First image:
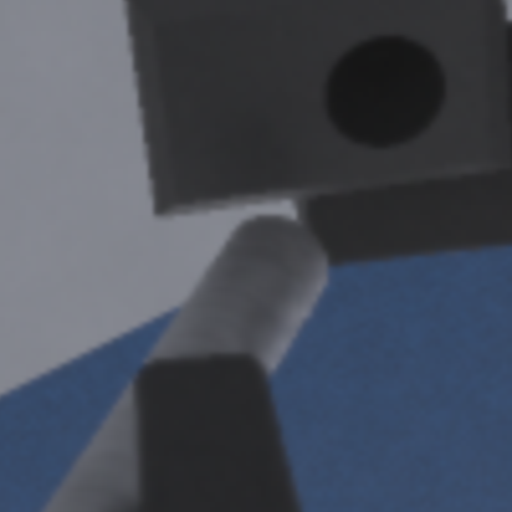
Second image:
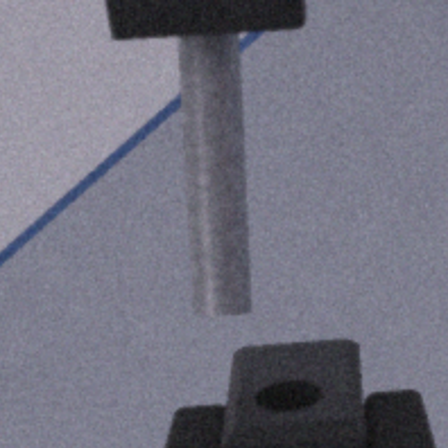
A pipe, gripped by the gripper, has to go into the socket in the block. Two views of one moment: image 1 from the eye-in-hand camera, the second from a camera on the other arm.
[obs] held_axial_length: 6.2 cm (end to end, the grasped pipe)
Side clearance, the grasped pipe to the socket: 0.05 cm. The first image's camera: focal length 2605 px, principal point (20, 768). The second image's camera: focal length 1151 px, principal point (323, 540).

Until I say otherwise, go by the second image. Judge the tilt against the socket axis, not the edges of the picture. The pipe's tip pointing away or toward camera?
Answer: toward

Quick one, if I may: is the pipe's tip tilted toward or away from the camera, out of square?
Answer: Toward

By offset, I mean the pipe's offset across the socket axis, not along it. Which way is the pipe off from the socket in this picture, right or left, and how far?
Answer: Left, 6.9 mm

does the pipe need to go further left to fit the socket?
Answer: no

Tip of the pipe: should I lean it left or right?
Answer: Right.

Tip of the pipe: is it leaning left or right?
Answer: Left.

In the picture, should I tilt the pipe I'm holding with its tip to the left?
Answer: No

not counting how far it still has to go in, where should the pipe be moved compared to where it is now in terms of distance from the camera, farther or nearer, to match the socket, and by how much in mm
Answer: nearer, 9.6 mm

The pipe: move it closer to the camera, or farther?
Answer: Closer

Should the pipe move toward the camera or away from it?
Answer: toward
